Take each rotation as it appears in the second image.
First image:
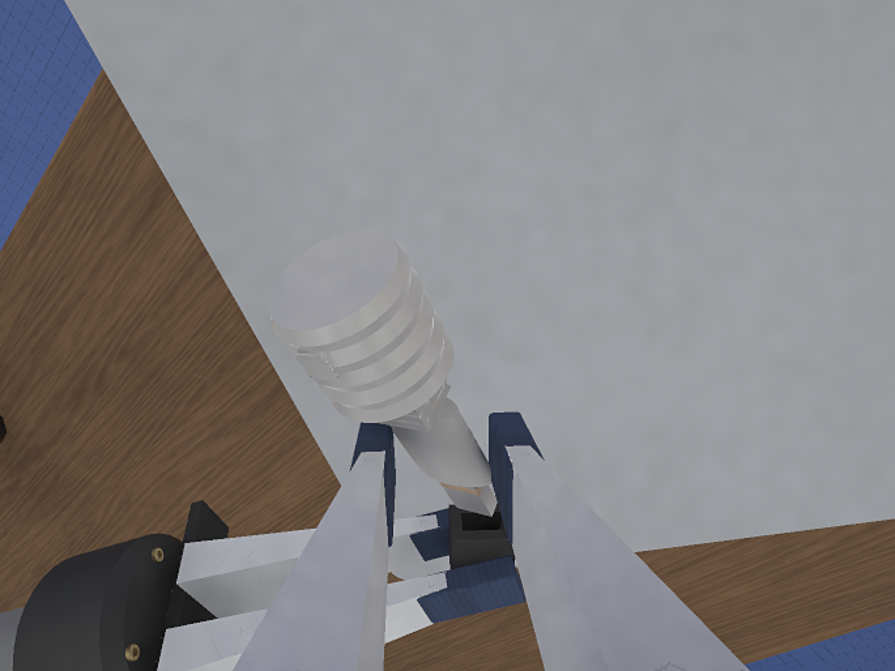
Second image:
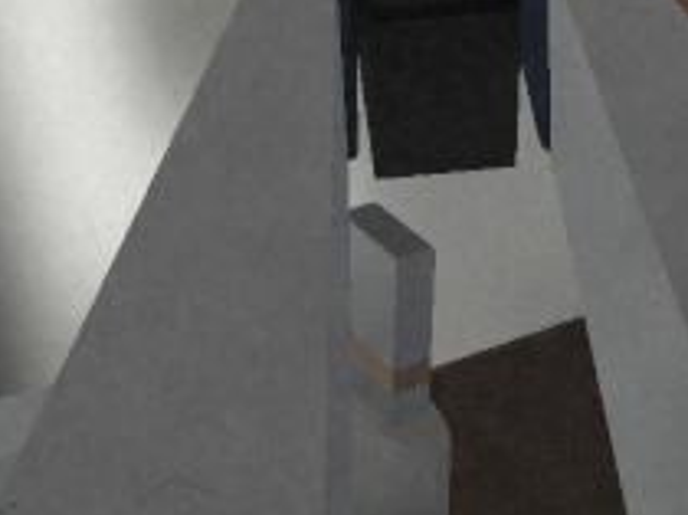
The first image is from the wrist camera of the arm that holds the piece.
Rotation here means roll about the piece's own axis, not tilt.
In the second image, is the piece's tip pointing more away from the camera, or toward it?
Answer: Toward

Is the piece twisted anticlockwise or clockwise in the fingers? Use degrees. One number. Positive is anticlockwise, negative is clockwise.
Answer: 27
